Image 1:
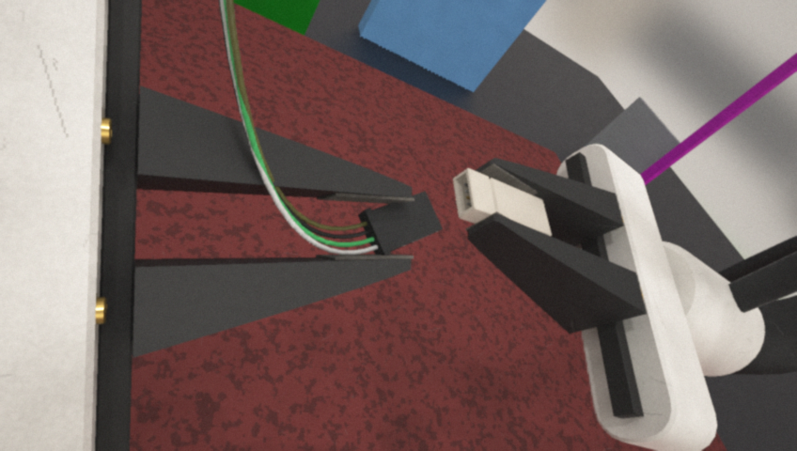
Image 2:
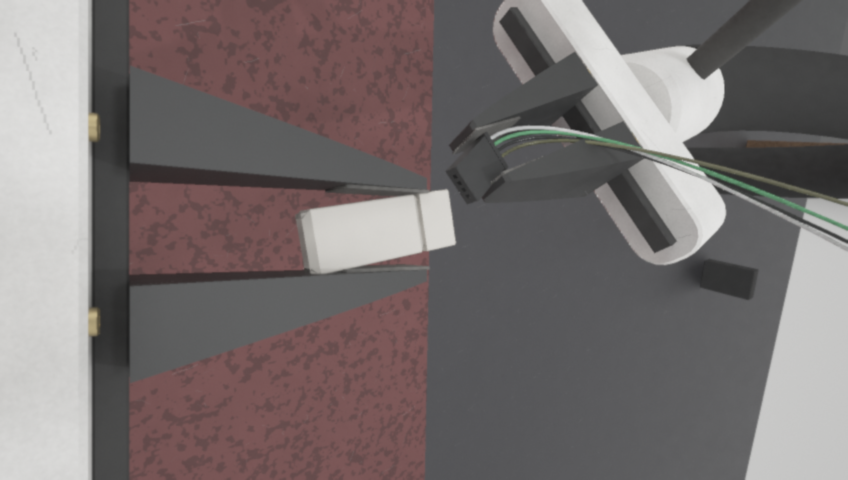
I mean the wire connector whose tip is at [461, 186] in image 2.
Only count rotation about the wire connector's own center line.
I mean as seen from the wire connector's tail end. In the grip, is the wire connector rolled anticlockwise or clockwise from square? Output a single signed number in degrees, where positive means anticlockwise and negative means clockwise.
16
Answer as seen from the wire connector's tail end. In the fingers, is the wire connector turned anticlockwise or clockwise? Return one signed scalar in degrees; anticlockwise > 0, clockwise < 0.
16
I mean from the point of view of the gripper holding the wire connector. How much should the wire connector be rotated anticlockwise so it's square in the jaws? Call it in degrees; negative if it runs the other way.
-16
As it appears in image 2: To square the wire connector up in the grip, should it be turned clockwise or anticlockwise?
Anticlockwise
